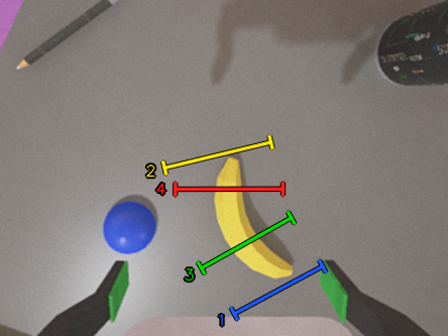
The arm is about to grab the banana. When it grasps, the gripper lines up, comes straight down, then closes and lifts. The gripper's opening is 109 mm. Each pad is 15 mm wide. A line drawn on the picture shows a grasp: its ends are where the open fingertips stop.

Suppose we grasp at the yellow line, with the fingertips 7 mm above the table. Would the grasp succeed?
No
